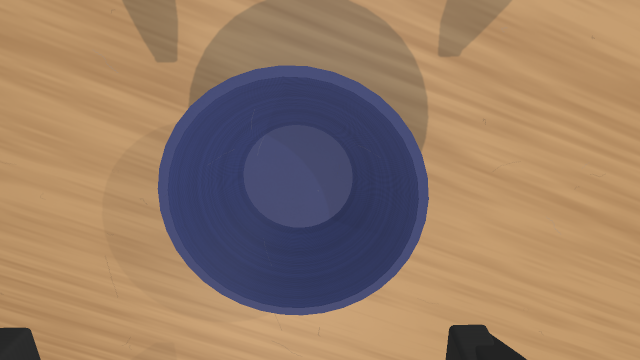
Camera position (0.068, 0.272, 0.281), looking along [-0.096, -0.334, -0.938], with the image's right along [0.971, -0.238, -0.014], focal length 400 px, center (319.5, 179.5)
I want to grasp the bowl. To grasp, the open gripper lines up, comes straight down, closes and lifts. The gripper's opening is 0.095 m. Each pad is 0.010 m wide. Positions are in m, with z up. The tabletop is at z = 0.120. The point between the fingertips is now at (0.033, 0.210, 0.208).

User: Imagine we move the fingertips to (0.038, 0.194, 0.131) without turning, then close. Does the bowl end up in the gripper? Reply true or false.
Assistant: true

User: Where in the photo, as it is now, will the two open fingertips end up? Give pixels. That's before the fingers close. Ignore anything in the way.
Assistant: (189, 240) and (413, 238)

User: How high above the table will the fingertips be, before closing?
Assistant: 0.011 m
